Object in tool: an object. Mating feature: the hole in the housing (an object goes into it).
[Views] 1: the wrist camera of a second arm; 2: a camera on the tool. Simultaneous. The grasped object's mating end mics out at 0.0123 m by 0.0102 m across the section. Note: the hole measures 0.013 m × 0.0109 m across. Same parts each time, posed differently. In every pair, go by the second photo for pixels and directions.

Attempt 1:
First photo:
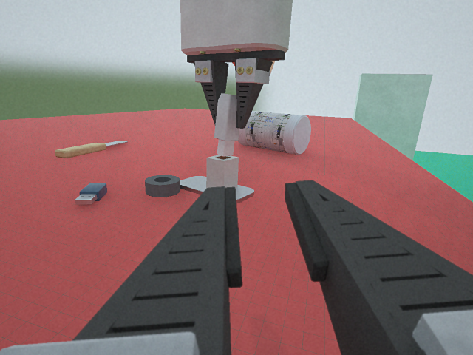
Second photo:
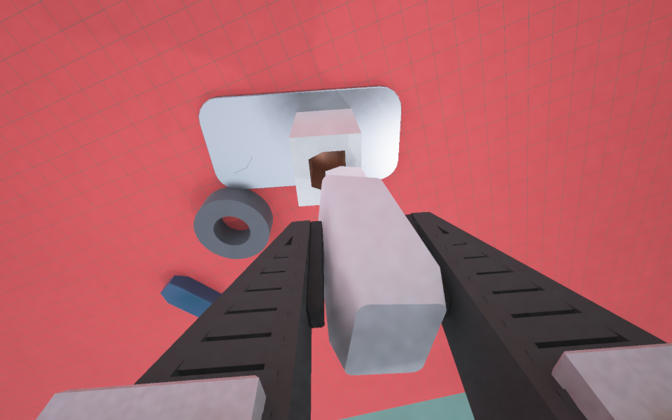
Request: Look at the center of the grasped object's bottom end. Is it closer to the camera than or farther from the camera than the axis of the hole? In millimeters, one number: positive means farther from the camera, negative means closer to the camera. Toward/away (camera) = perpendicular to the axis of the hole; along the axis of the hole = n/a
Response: 3.1
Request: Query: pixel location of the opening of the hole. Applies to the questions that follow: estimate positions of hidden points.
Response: (327, 172)
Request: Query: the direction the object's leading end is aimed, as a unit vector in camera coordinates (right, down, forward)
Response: [-0.12, -0.48, 0.87]

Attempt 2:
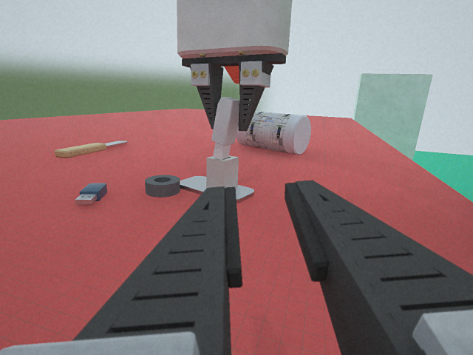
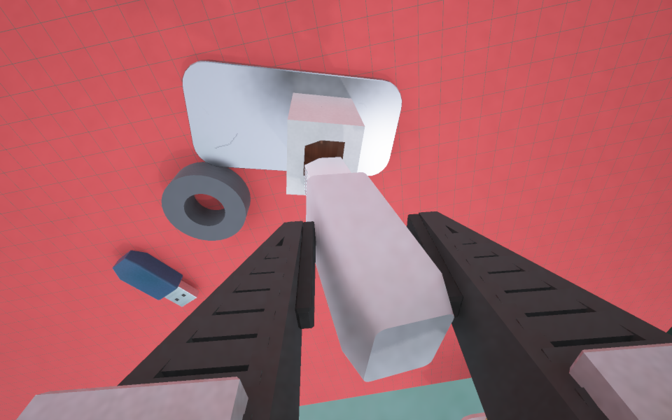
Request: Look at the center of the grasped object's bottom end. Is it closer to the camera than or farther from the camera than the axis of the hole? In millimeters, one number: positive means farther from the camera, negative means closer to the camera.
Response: 4.1
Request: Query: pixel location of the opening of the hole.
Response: (323, 162)
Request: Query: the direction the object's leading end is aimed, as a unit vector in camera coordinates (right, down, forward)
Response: [-0.27, -0.57, 0.78]
